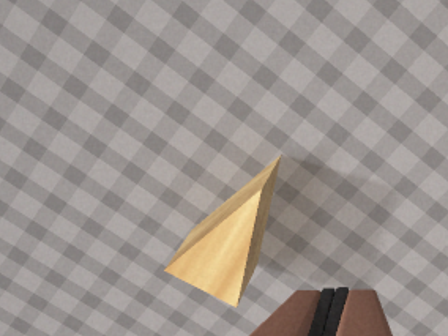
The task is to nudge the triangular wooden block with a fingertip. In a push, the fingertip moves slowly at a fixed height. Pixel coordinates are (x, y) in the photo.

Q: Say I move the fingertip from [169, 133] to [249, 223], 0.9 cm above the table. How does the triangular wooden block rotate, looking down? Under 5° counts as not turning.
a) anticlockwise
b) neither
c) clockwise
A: c
